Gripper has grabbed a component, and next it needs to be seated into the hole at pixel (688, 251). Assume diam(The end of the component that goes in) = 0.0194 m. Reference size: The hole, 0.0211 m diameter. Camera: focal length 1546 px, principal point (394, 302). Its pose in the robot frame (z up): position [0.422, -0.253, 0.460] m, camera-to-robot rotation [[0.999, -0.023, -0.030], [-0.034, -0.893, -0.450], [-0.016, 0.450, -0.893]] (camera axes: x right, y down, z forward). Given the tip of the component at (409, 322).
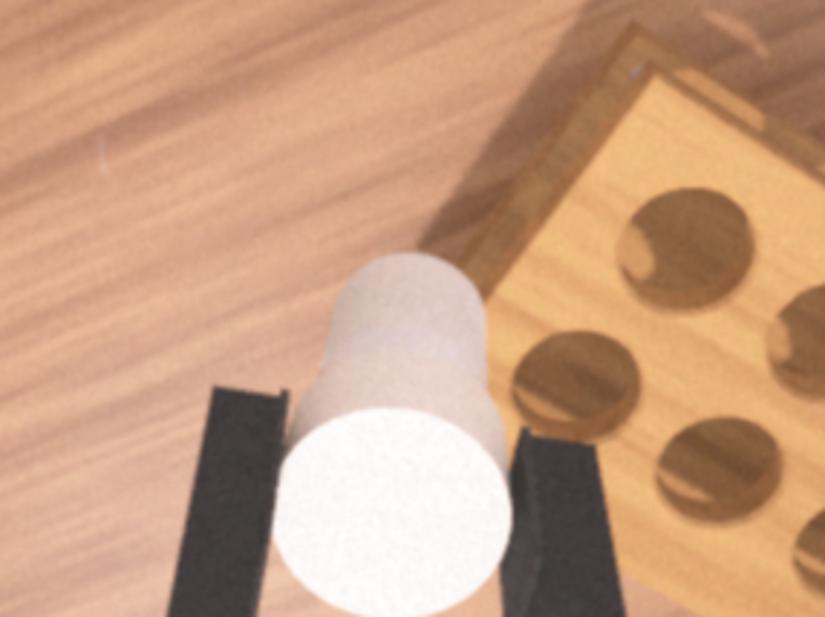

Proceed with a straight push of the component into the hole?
No. Swing the component's rear end 5° away from the viewer, pivoting on its tip. Move the component 40 mm to the right and 19 mm away from the viewer. Then guide it straight in.
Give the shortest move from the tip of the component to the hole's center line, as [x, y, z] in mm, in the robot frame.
[42.4, -12.1, 0.0]
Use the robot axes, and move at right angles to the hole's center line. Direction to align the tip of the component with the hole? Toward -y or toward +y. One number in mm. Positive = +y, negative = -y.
-12
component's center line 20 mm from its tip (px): (402, 390)
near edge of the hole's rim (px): (679, 190)
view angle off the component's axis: 23°
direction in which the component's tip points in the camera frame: [0.05, -0.38, 0.93]
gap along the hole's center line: 45 mm
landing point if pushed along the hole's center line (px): (411, 186)
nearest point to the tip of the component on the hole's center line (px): (741, 398)
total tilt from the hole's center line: 5°
